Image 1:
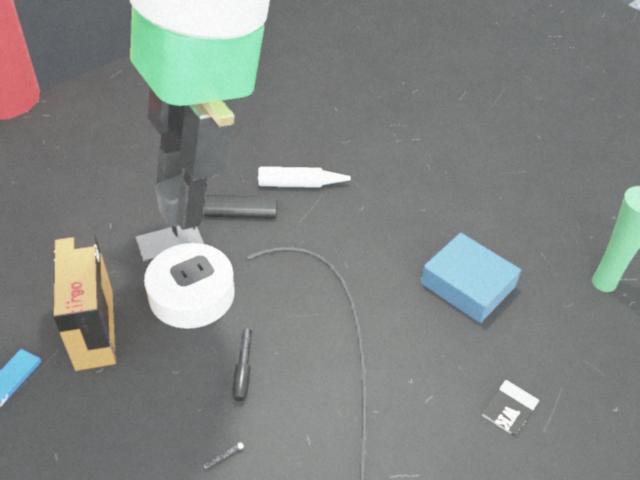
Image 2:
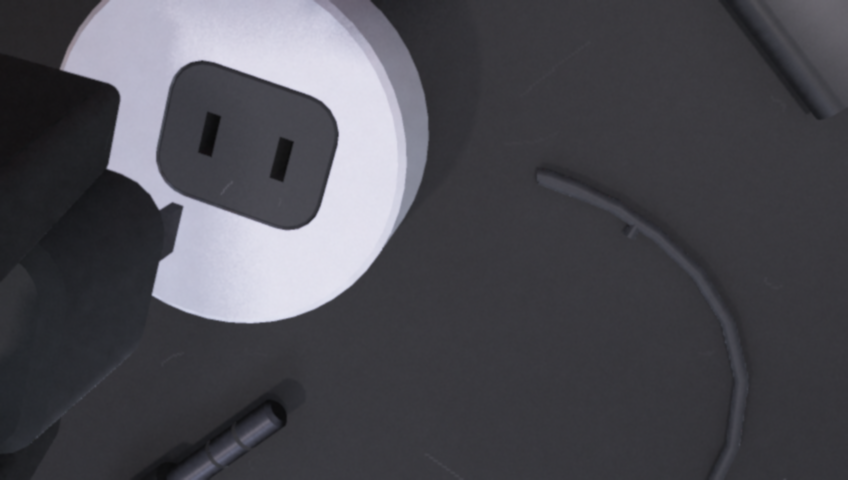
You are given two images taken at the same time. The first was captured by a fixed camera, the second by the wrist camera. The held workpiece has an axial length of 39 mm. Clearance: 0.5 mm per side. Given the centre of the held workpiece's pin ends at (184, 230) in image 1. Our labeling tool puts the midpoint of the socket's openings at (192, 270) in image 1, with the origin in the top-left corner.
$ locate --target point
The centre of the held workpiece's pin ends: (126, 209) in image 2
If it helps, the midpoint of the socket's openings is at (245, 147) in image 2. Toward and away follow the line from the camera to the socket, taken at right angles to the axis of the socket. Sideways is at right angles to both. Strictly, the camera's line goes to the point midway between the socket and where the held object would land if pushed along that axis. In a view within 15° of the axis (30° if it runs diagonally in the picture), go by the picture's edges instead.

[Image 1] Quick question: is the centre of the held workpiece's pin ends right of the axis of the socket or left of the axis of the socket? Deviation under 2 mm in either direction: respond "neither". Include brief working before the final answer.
Tip at (184, 230), socket at (192, 270)
Gap along the axis ≈ 40.9 mm
Pushed straight in, it lands at (190, 270)
Its miss has a component of 1.5 px left
Scale that way ≈ 1.43 px/mm
Offset = 1.5 / 1.43 = 1.0 mm
Answer: neither
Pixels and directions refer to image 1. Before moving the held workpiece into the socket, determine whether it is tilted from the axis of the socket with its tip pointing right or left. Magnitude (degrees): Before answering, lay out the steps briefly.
Tip at (184, 230)
30 mm back along its center line: (178, 197)
If it were straight, that would be at (178, 198)
The difference has a component of 0.2 px left
At about 1.59 px/mm, that's 0.2 / 1.59 = 0.1 mm
Its tail end leans asin(0.1 / 30) = 0° that way
Answer: 0°
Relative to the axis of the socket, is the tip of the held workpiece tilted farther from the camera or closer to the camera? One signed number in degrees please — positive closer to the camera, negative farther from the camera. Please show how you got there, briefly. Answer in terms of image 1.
If it were straight, the held workpiece would be seen about 44° from end-on
It's seen about 45° from end-on
Its tail end leans 45 - 44 = 1° farther from the camera, so its tip points closer to the camera
Answer: +1
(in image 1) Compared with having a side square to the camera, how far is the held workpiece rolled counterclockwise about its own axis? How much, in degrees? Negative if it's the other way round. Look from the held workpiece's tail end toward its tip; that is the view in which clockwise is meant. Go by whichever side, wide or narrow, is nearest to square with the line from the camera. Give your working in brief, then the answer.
Across its tip, its midline runs from (174, 234) to (193, 226)
Square to the camera, that would run from (173, 232) to (194, 228)
So it's rolled about 18° counterclockwise
Answer: +18
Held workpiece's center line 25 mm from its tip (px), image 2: (13, 274)
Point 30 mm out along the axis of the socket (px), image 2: (168, 195)
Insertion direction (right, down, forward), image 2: [0.18, -0.30, 0.94]
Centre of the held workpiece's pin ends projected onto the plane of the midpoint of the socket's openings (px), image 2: (242, 140)
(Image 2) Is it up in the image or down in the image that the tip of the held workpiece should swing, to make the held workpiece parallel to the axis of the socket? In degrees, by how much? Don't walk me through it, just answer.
Up, 1°
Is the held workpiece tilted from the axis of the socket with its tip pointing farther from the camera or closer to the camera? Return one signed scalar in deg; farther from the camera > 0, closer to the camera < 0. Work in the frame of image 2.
+1
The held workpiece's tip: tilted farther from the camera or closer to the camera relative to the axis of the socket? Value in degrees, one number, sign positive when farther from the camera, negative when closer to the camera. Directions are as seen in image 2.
+1
